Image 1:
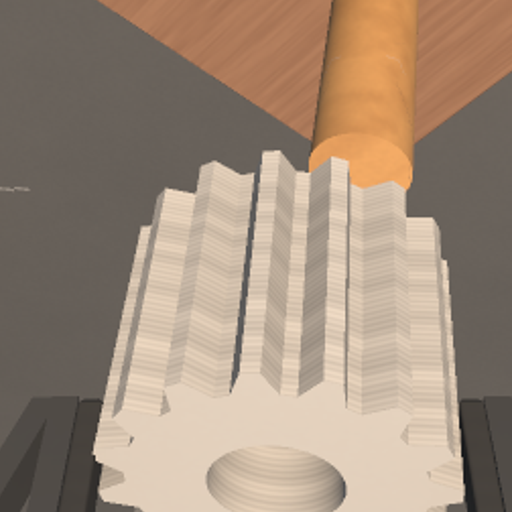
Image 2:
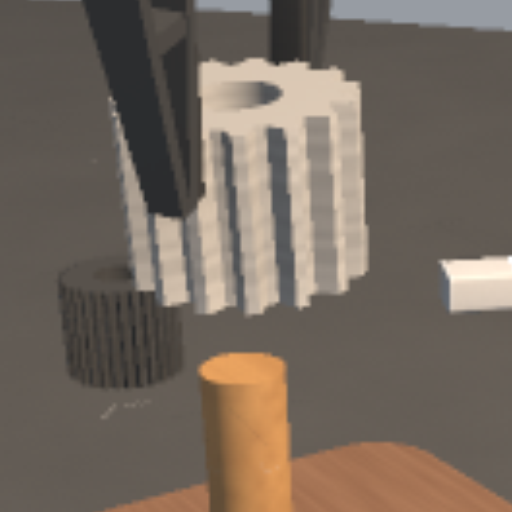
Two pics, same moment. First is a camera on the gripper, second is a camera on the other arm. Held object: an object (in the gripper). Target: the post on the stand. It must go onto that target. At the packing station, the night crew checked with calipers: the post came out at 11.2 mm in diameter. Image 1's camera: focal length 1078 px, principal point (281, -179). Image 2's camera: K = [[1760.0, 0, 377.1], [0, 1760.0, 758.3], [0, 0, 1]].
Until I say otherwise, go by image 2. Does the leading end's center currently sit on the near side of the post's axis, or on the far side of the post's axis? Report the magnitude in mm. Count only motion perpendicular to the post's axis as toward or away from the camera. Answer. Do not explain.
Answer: far side, 5.7 mm
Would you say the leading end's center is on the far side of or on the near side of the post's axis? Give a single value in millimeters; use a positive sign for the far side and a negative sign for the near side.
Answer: 5.7
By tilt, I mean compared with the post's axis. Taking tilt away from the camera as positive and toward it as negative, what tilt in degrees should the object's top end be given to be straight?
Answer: +3°
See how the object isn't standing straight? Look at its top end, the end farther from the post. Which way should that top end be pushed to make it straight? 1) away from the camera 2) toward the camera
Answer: 1
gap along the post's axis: 11.3 mm
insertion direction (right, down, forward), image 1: [0.13, -0.51, 0.85]
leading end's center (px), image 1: (291, 259)
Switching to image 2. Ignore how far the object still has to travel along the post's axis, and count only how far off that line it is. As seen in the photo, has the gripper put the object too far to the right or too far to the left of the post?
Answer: It has put it too far to the right.
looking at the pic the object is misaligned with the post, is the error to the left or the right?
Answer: to the right
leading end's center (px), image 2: (249, 267)
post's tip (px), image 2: (242, 368)
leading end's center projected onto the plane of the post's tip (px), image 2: (254, 351)
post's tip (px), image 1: (360, 170)
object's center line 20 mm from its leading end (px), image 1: (277, 465)
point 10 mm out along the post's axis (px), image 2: (237, 292)
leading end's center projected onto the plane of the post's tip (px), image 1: (304, 170)
